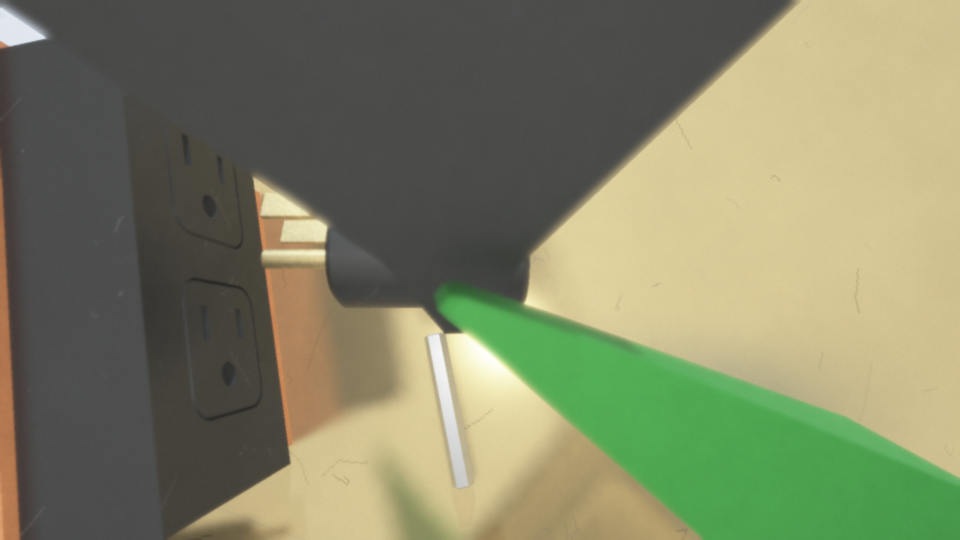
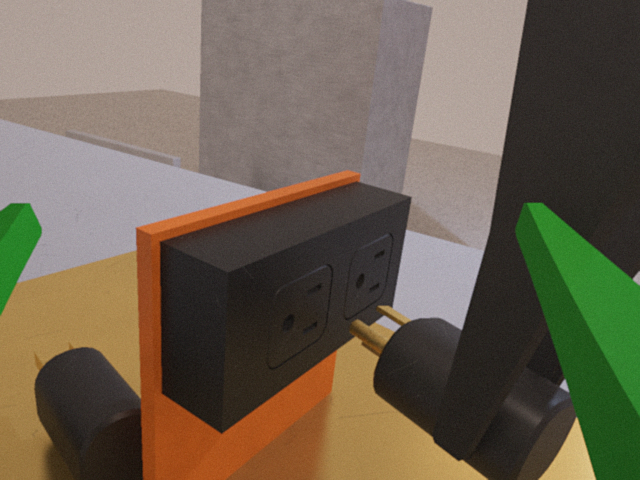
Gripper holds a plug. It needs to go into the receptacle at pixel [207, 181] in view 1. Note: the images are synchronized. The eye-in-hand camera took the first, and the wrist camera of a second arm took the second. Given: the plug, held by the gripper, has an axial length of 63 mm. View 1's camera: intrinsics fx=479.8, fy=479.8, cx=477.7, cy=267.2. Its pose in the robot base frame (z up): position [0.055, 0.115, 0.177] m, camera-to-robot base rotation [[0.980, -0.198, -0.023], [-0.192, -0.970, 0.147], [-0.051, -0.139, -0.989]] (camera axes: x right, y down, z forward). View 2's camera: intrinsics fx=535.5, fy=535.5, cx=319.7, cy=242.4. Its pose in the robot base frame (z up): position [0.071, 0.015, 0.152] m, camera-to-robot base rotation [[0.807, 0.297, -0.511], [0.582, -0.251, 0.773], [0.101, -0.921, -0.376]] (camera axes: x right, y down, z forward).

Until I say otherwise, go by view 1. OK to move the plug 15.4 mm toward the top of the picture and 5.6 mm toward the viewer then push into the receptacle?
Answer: No. Tilt the plug's tail end 11° toward the top of the picture, pivoting on its tip. Roll it 17° anticlockwise, as seen from its tail end. Then make that move, and push it straight in.
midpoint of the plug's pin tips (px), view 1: (268, 237)
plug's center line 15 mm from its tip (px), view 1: (329, 237)
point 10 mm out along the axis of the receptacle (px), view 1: (249, 173)
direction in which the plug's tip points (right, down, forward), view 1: [-1.00, 0.00, 0.00]
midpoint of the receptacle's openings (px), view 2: (369, 275)
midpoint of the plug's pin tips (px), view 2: (364, 325)
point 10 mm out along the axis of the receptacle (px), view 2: (395, 285)
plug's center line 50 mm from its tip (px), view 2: (503, 417)
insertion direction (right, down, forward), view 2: [-0.81, -0.30, 0.51]
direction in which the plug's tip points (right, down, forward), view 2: [-0.67, -0.39, 0.63]
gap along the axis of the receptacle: 7.4 mm
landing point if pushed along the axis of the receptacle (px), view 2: (345, 316)
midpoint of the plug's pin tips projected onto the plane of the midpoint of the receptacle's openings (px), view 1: (239, 243)
